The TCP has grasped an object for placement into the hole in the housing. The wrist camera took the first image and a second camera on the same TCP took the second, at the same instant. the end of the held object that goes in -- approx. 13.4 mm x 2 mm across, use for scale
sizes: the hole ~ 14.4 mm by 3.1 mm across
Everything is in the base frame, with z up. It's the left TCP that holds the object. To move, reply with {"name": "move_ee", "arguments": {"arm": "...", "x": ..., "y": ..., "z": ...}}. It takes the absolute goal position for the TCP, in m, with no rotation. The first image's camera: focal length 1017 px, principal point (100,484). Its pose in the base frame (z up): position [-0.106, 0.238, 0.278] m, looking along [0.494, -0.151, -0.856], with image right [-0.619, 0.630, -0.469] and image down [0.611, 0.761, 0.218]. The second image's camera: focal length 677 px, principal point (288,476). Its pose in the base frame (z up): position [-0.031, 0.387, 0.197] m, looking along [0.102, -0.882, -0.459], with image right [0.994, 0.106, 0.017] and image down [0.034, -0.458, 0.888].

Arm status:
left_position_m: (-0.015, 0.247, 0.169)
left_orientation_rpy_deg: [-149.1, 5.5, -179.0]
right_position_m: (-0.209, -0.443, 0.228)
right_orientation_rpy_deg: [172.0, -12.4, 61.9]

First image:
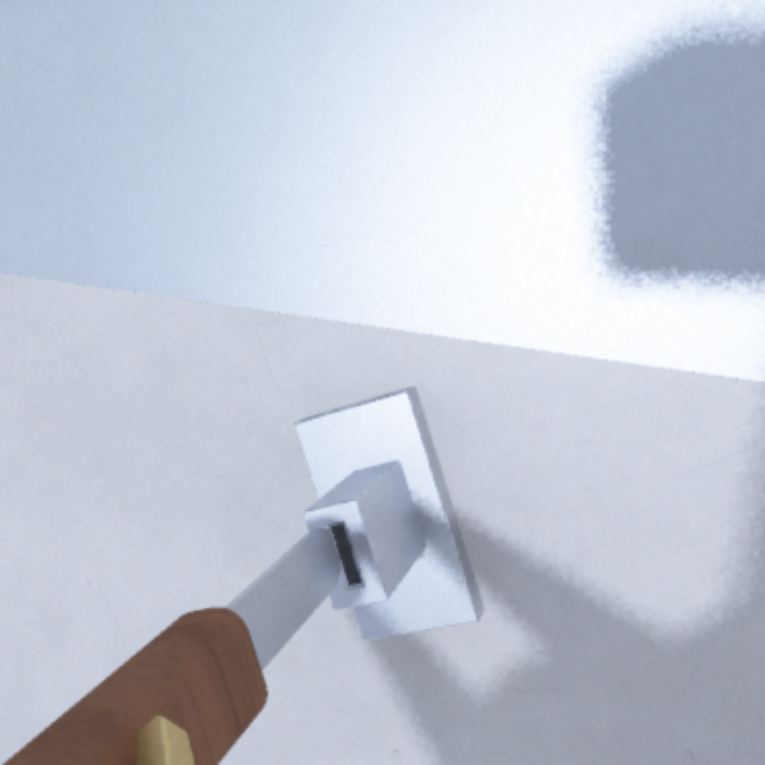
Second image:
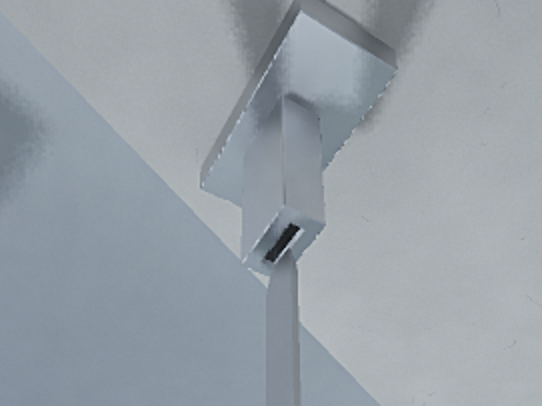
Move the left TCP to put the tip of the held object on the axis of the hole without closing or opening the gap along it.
{"name": "move_ee", "arguments": {"arm": "left", "x": -0.015, "y": 0.250, "z": 0.169}}
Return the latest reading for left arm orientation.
[-149.1, 5.5, -179.0]
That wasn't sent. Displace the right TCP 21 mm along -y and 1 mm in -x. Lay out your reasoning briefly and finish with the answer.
Now at (-0.209, -0.443, 0.228)
Move by (-0.001, -0.021, 0.000)
x: -0.209 - 0.001 = -0.210
y: -0.443 - 0.021 = -0.464
z: 0.228 + 0.000 = 0.228
Answer: {"name": "move_ee", "arguments": {"arm": "right", "x": -0.210, "y": -0.464, "z": 0.228}}
